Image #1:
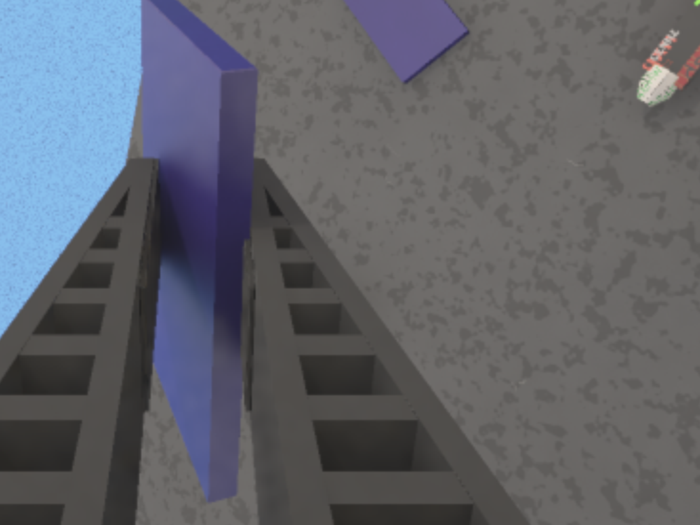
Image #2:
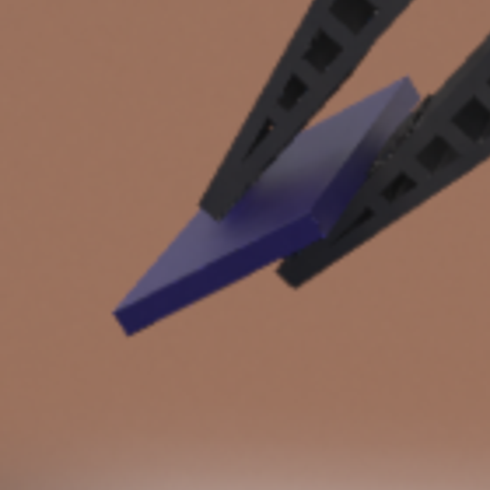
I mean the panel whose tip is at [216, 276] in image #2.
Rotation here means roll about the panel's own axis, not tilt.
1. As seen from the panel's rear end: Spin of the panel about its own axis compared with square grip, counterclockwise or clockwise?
counterclockwise
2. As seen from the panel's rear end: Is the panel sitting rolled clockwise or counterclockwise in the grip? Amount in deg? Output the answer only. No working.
18° counterclockwise
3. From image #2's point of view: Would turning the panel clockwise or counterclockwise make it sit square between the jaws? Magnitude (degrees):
18° counterclockwise
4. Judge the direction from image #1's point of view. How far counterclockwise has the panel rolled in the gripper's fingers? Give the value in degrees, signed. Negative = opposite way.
+18
